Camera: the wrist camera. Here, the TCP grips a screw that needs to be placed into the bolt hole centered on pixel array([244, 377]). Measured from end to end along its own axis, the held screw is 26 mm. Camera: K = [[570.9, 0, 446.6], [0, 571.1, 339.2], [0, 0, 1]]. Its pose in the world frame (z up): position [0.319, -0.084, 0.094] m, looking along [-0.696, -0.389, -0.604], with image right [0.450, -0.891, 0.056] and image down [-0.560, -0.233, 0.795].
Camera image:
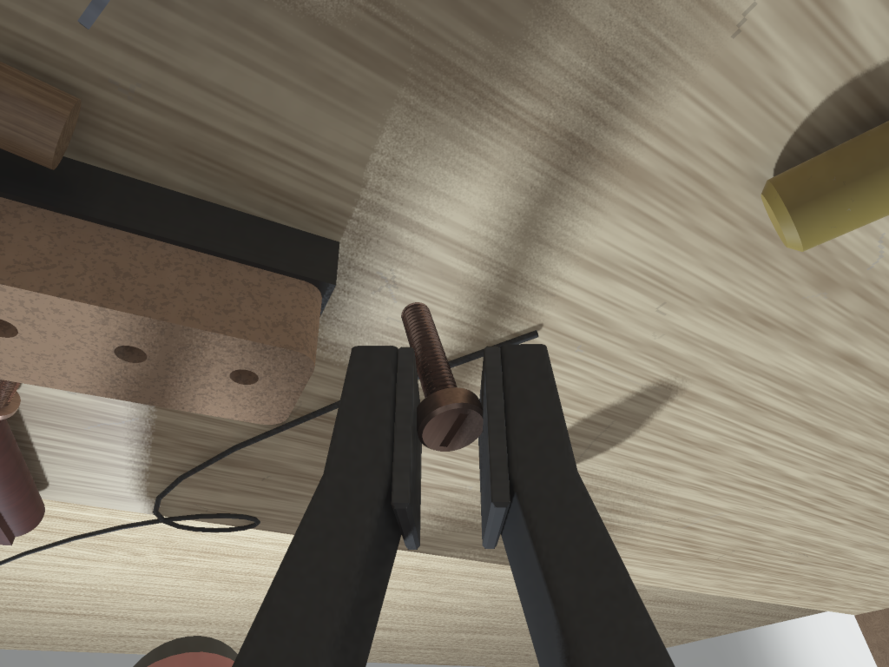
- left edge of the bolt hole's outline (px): (229, 376)
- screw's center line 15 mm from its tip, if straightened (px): (417, 388)
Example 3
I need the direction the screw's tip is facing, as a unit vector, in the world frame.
[-0.27, 0.07, -0.96]
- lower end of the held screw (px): (415, 313)
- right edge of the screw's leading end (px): (429, 313)
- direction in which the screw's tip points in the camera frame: [-0.23, -0.63, 0.74]
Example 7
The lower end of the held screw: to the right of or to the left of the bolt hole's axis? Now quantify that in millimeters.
29.1 mm right
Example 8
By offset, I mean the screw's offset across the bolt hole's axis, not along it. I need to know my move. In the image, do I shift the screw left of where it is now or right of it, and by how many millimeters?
Left of it, 29.1 mm
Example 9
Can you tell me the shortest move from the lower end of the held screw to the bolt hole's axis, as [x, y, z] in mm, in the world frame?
[-32.6, 21.8, 0.0]
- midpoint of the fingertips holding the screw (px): (449, 385)
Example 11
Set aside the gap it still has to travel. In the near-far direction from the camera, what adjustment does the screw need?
Move it farther from the camera.
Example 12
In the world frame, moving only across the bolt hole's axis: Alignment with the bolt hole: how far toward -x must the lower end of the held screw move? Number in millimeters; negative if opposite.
32.6
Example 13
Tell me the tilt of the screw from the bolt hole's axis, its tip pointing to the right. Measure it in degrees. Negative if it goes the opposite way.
-7
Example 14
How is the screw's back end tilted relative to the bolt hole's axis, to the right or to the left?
right
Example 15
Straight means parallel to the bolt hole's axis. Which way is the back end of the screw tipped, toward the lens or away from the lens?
Toward the lens
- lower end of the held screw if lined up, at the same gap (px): (242, 385)
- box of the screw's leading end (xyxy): [401, 301, 429, 324]
